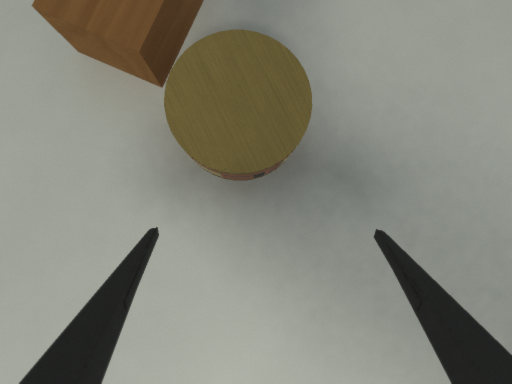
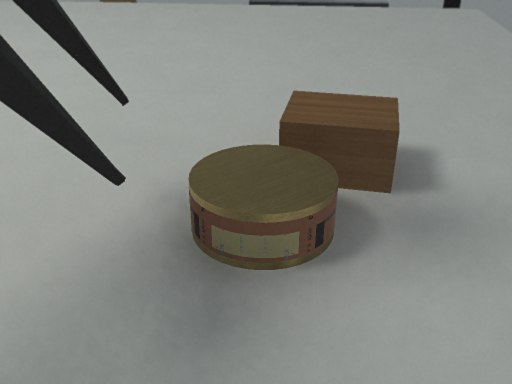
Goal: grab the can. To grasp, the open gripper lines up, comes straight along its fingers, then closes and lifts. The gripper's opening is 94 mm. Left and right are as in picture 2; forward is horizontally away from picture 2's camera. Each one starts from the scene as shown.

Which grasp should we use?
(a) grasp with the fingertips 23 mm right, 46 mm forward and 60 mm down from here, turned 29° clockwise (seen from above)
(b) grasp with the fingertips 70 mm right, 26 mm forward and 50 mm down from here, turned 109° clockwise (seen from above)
(b)

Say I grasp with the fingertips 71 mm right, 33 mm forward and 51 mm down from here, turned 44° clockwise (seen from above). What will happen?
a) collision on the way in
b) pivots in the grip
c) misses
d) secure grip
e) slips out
a

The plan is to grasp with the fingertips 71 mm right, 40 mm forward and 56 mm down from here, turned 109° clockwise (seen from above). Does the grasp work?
Yes

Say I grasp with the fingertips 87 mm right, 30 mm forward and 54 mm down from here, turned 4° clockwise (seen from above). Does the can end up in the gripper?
Yes

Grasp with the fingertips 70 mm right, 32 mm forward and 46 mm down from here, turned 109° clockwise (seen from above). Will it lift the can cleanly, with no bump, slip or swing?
Yes

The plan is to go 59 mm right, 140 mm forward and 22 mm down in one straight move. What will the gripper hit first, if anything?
Nothing

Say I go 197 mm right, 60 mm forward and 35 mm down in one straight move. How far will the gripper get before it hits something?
About 146 mm
